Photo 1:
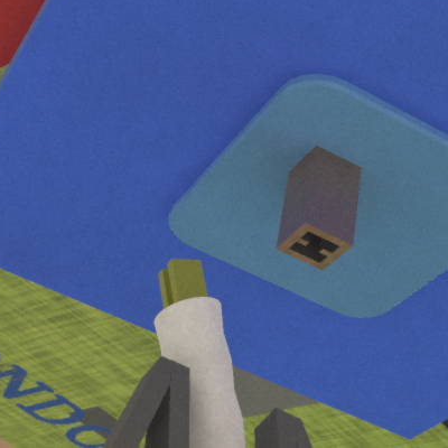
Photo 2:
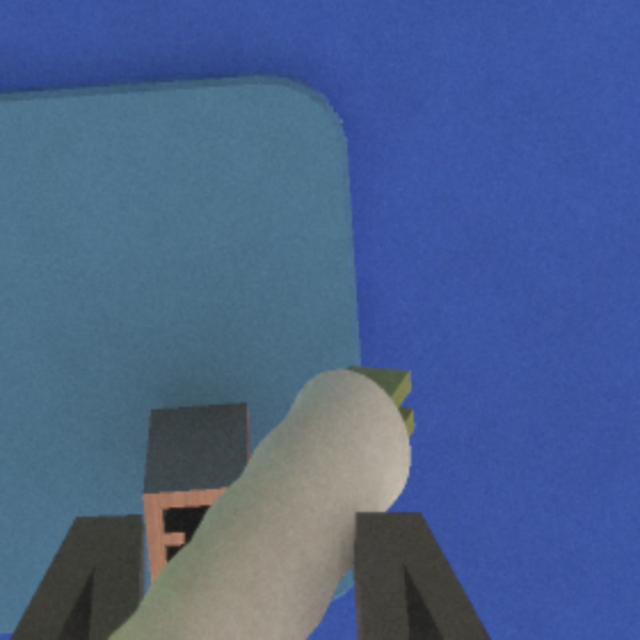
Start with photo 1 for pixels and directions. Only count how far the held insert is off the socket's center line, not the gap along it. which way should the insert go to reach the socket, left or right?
right
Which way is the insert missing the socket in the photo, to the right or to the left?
It's missing it to the left.
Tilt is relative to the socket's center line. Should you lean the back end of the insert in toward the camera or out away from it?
toward
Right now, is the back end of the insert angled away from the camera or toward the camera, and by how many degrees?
Away from the camera, 8 degrees
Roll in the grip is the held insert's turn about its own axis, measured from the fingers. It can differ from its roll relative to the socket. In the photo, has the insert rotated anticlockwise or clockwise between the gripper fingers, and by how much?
It has rotated 6° anticlockwise between the fingers.
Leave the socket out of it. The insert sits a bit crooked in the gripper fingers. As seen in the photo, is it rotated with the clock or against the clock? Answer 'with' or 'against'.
against
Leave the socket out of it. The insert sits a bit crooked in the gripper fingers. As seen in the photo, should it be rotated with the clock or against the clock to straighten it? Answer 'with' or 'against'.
with
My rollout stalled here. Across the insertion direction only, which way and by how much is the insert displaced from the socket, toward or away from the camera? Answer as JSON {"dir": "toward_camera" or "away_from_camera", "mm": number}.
{"dir": "away_from_camera", "mm": 6}
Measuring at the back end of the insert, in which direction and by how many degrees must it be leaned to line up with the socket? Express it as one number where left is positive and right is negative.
+20°
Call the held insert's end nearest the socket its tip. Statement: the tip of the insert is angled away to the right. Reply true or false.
false
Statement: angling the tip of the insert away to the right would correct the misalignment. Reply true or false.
true
